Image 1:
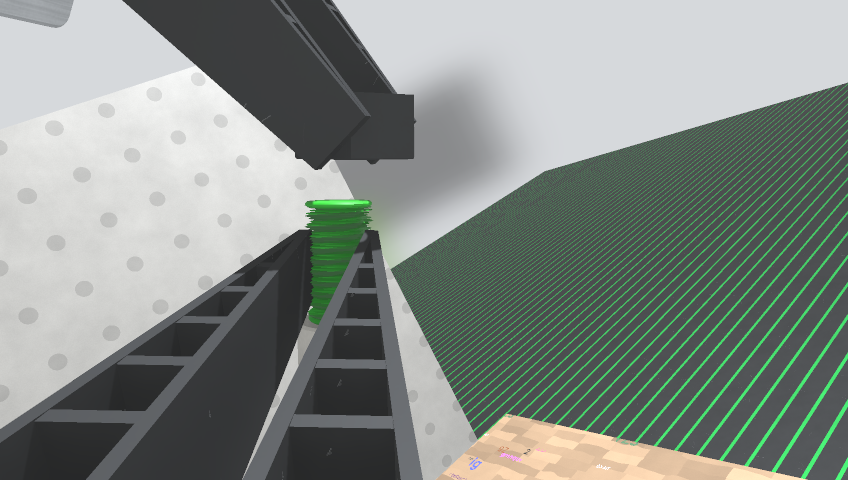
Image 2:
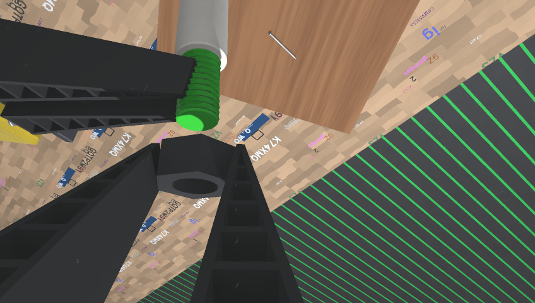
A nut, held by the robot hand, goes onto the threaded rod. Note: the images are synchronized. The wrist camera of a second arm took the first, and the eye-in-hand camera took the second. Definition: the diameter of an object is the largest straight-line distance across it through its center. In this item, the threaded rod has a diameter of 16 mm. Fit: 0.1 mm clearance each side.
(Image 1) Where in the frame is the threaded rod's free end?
(338, 200)
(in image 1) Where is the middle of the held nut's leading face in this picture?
(358, 158)
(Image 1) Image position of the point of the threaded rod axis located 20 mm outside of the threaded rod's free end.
(336, 113)
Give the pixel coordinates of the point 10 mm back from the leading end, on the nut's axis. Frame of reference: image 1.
(357, 113)
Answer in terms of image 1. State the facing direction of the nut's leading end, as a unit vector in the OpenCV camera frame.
[0.00, 0.99, 0.16]
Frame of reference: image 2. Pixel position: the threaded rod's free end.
(197, 121)
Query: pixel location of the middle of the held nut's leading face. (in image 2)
(198, 151)
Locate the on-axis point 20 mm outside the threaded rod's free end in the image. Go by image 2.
(194, 171)
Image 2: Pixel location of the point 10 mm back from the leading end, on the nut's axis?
(196, 176)
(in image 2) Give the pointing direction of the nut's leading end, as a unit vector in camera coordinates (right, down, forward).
[0.01, -0.91, 0.42]
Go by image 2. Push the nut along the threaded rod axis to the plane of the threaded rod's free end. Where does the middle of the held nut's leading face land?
(199, 128)
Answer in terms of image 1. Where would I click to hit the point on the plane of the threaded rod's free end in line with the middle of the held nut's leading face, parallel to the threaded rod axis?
(358, 201)
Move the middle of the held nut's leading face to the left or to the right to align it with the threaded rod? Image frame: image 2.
Left
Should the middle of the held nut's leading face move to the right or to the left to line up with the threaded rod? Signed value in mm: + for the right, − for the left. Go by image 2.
-1.1
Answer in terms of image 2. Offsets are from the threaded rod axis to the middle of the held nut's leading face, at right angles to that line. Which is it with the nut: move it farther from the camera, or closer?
Move it closer to the camera, 4.8 mm.
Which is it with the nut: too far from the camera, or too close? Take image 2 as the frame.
Too far from the camera, 4.8 mm.
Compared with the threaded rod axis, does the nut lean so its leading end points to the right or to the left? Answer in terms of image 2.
Right
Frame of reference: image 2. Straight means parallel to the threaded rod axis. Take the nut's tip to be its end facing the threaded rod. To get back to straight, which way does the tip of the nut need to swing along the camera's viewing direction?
Away from the camera
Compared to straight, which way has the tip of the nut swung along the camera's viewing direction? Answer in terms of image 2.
Toward the camera
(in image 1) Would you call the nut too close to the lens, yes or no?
Yes
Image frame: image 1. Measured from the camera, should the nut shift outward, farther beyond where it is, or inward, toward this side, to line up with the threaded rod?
Outward
